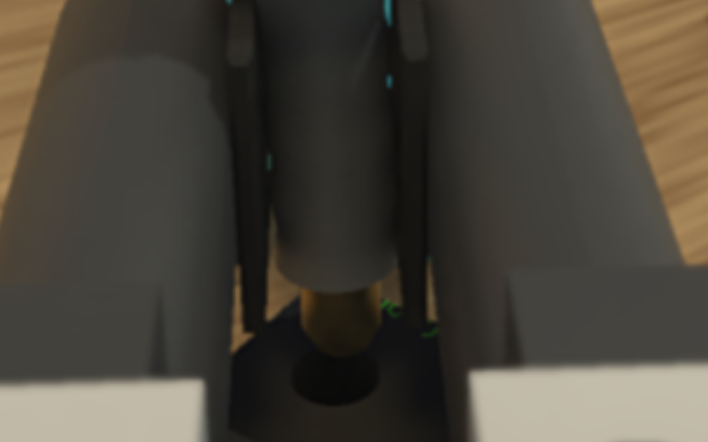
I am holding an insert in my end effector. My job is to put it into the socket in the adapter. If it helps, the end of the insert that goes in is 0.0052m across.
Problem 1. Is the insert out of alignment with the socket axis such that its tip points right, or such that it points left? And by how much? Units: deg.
right, 1.1 degrees

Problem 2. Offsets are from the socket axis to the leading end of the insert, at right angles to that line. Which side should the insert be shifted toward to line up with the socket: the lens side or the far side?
the lens side

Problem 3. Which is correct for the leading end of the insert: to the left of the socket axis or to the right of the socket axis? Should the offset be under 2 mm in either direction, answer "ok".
ok

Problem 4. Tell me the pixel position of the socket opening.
[335, 375]

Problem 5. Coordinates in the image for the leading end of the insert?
[343, 337]

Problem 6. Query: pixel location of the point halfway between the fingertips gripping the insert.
[327, 69]

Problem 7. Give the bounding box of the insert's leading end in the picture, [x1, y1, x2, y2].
[314, 320, 371, 356]

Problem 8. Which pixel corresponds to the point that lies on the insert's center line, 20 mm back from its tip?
[325, 69]

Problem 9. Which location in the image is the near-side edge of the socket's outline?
[336, 406]

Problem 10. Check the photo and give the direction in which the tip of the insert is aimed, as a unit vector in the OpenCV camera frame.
[0.05, 0.91, 0.40]

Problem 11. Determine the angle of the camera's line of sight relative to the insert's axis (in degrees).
51.9 degrees

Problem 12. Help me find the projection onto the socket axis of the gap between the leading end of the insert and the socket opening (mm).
1.3 mm

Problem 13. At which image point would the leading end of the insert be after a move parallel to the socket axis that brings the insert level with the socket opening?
[343, 354]

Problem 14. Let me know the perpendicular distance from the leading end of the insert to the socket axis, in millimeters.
2.1 mm
